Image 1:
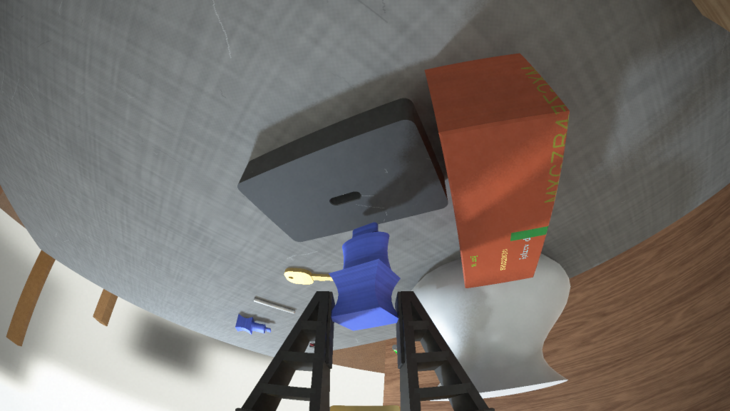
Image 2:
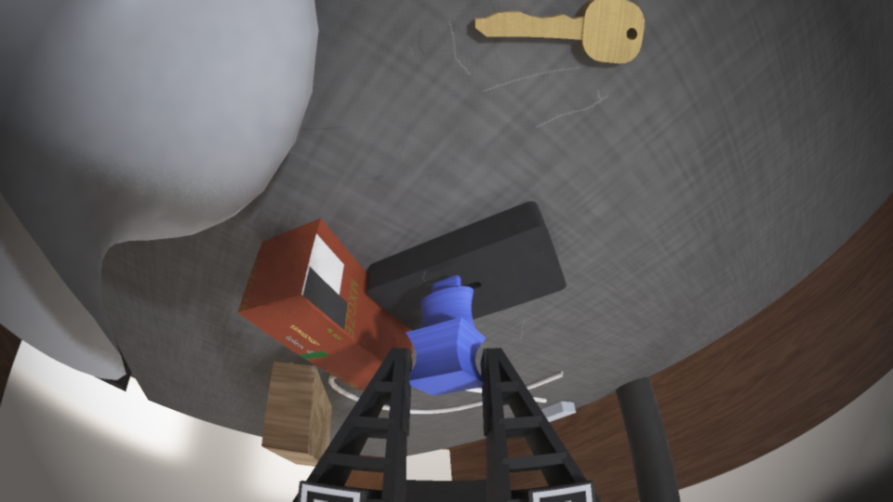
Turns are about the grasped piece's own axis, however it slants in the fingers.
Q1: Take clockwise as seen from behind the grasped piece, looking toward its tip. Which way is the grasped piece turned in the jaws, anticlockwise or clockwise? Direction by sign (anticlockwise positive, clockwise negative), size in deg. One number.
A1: 31
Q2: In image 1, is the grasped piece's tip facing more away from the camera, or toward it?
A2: Away
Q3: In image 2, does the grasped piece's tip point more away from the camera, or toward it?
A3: Away
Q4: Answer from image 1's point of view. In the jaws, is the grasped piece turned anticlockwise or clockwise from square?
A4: Anticlockwise
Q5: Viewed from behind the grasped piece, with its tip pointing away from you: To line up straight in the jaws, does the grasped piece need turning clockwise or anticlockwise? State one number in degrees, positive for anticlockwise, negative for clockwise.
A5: -31
